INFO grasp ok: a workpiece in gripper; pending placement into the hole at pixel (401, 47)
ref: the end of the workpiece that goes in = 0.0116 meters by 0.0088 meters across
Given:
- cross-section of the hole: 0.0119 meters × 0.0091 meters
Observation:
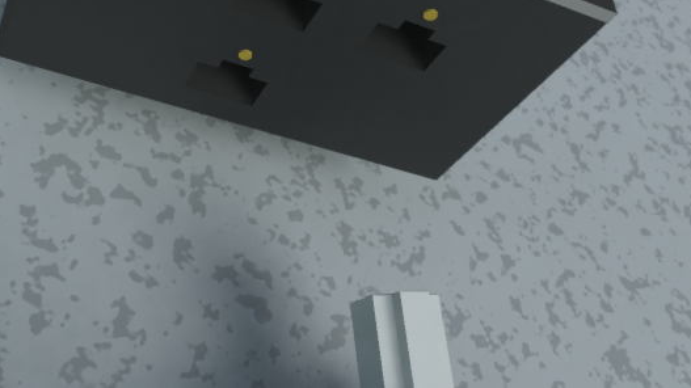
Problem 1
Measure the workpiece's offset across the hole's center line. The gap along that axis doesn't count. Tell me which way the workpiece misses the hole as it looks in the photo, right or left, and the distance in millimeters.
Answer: Left, 3.4 millimeters
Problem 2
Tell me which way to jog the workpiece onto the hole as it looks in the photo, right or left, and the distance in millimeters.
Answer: Right, 3.4 millimeters
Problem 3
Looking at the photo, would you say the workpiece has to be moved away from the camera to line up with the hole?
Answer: No
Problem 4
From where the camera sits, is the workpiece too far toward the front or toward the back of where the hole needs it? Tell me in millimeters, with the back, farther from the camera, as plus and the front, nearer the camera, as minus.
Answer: +23.6 mm
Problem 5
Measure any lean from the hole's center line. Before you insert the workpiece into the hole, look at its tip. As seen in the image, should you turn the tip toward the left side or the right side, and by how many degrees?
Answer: The right side, 5 degrees
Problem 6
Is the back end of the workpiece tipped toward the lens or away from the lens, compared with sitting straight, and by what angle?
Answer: Away from the lens, 15°
